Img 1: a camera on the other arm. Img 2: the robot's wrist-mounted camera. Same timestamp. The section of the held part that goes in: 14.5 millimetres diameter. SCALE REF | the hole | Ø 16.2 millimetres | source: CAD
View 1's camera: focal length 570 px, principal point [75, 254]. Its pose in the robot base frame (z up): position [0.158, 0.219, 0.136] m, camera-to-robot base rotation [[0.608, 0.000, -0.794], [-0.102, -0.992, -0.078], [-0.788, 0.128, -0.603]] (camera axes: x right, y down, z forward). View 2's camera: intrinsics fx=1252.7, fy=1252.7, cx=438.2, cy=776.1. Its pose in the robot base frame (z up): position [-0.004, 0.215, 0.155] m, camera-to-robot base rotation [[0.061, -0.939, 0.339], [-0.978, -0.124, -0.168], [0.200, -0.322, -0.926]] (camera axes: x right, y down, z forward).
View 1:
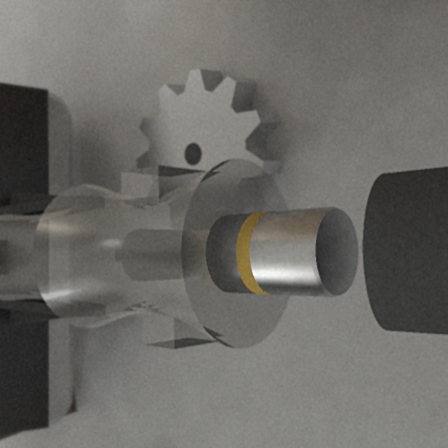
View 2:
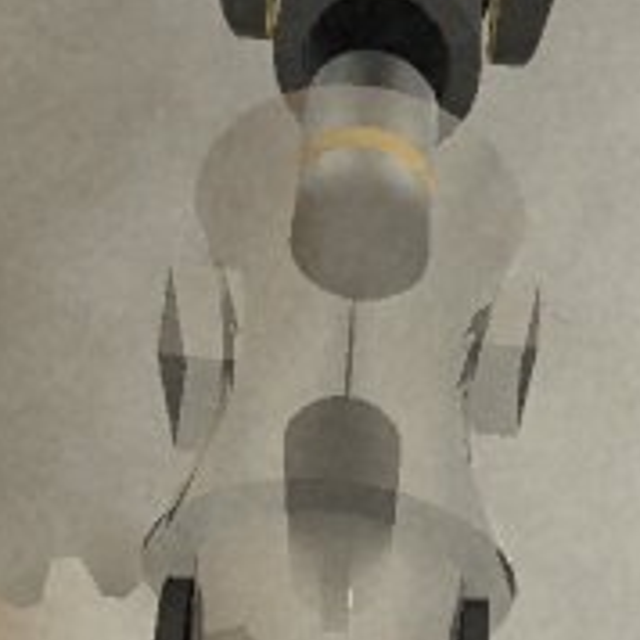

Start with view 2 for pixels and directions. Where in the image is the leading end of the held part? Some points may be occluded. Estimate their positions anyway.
[372, 106]
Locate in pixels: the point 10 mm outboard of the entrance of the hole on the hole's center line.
[372, 122]
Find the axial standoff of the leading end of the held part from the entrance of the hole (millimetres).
7.3 mm
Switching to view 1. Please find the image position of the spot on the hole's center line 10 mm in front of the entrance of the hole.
[320, 253]
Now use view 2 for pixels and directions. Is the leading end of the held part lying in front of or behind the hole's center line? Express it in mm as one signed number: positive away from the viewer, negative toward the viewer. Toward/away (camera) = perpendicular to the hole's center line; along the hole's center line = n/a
-0.1
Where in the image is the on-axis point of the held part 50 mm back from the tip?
[338, 493]
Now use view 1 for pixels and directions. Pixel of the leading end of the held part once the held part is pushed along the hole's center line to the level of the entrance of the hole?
[388, 250]
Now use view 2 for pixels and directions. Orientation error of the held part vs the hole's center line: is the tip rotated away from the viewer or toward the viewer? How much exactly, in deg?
Toward, 7 degrees
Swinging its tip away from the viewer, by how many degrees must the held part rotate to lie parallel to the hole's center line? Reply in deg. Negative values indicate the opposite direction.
7
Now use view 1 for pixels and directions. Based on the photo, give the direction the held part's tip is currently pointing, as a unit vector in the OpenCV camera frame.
[0.62, -0.01, -0.78]
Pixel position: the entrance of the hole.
[388, 251]
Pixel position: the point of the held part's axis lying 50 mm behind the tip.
[120, 255]
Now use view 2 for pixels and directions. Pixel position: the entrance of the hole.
[377, 66]
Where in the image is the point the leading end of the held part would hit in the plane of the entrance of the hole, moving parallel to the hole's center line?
[375, 65]
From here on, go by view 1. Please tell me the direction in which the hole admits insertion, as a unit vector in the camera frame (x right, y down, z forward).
[0.72, -0.02, -0.70]
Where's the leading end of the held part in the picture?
[338, 251]
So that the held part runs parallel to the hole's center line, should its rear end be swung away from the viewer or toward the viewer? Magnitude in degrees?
Toward, 7 degrees
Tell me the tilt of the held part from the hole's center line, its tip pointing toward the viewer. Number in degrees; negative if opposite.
7
